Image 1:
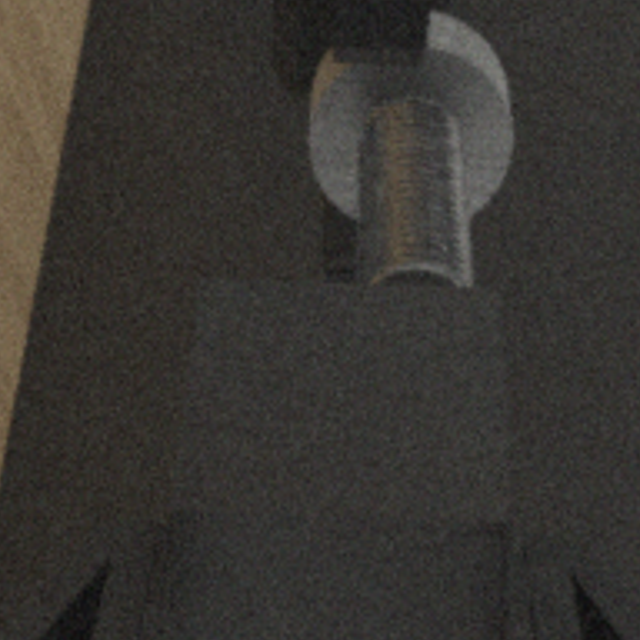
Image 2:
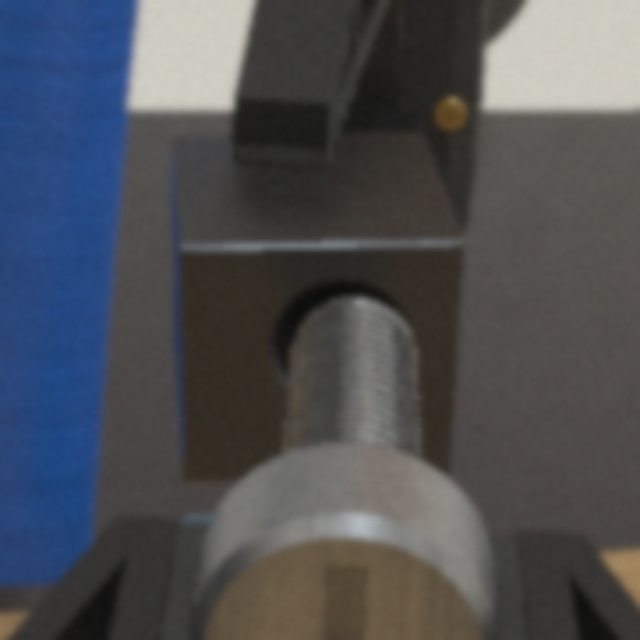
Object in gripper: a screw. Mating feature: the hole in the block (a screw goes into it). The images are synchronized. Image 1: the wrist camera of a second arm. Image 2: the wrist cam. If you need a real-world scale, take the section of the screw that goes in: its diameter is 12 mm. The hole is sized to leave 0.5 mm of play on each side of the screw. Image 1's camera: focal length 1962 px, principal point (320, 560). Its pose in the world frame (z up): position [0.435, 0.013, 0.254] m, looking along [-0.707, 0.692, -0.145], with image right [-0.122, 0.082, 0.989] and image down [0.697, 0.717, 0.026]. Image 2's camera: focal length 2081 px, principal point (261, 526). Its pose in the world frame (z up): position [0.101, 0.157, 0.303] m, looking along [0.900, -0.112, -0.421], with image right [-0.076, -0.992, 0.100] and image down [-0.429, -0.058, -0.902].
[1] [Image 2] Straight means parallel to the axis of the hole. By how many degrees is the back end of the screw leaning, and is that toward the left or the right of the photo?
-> 6.7°, toward the left.

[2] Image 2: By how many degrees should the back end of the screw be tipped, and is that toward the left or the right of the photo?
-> 6.7°, toward the right.

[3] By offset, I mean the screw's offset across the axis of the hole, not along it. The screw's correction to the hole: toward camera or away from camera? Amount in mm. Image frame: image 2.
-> Away from camera, 4.1 mm.

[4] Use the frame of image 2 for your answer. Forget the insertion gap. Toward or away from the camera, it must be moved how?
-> Away from the camera

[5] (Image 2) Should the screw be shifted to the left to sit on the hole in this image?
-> Yes
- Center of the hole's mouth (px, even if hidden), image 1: (371, 386)
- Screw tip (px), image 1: (415, 318)
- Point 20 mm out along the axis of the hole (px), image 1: (373, 259)
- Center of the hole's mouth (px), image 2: (340, 345)
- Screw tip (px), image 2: (353, 352)
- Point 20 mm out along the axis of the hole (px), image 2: (362, 440)
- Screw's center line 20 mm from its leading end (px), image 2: (350, 455)
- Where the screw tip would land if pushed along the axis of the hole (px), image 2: (342, 306)
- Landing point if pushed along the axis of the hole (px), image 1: (416, 387)
